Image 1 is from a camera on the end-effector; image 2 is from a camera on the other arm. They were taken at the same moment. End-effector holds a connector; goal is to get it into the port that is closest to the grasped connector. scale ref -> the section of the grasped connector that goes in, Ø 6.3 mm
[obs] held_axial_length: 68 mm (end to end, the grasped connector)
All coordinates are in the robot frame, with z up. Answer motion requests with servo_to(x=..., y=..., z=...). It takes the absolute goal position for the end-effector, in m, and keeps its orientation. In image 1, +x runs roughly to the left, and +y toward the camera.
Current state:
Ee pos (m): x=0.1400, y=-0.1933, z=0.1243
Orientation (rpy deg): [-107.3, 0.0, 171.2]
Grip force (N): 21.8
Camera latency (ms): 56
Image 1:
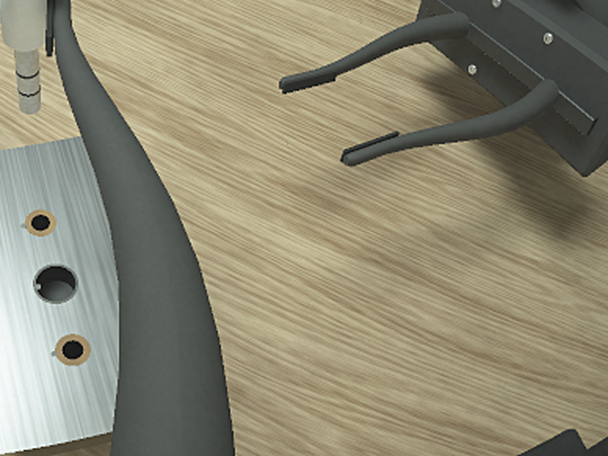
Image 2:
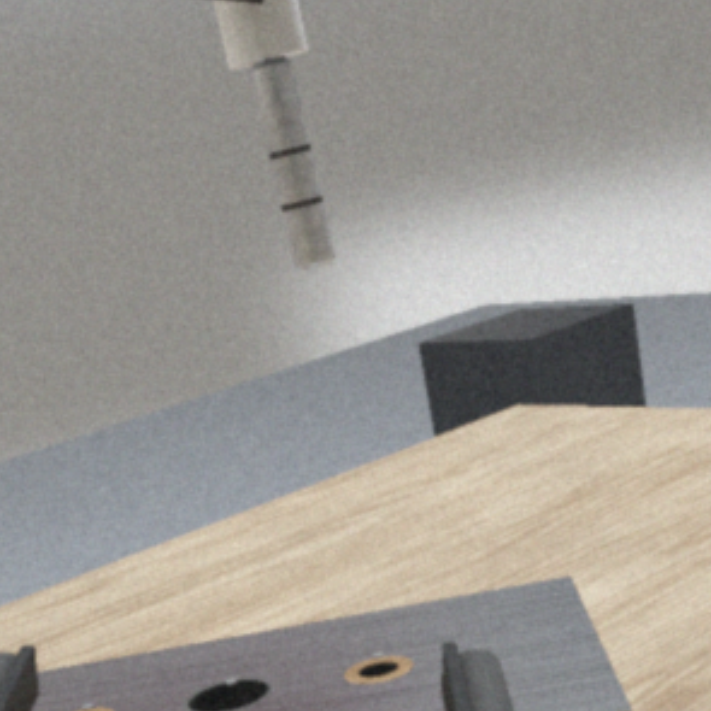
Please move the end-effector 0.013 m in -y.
servo_to(x=0.1400, y=-0.2063, z=0.1243)
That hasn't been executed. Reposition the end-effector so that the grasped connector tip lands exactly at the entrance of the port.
servo_to(x=0.1394, y=-0.1907, z=0.0586)
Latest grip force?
21.8 N
